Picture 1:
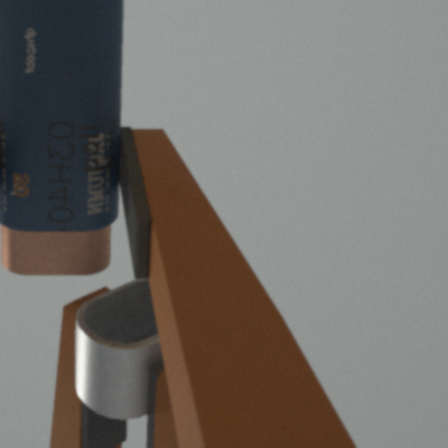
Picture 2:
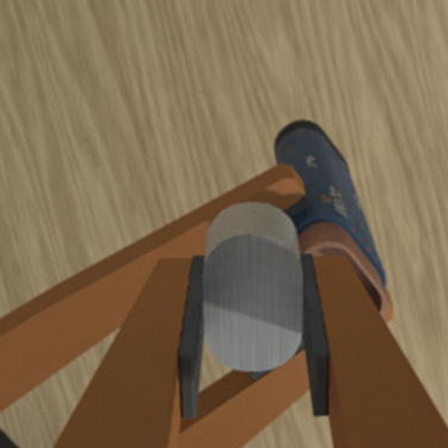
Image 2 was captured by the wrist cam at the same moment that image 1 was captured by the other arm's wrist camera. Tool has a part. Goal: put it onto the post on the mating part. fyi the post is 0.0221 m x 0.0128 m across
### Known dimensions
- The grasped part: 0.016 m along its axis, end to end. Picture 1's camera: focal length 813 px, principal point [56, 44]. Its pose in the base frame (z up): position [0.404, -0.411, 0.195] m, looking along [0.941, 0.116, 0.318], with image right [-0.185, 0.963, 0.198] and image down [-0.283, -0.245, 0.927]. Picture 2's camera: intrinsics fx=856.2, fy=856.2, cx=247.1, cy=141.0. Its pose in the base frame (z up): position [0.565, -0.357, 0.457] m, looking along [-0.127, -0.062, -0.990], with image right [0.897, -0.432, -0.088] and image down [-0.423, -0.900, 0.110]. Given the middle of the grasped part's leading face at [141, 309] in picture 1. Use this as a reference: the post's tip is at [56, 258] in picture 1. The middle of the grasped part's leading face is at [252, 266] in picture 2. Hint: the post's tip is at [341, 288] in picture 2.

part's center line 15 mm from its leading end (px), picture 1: [139, 374]
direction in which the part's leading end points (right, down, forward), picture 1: [0.00, -0.96, -0.29]
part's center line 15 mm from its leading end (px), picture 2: [253, 303]
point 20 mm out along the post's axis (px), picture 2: [353, 339]
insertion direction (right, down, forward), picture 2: [0.00, -0.29, 0.96]
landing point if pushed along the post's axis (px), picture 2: [252, 255]
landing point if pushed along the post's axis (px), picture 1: [142, 286]

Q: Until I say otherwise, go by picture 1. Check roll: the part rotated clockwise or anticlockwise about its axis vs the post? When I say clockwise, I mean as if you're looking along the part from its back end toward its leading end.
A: clockwise

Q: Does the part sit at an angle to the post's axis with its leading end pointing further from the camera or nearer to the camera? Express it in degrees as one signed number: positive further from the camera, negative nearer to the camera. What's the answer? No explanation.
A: 0

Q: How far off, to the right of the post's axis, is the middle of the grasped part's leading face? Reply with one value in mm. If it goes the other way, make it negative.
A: 17

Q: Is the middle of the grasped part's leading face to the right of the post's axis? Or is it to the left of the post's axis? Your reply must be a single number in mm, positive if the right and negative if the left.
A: 17

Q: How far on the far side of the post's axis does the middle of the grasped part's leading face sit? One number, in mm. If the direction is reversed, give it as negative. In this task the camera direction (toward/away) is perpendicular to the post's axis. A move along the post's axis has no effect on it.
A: -9
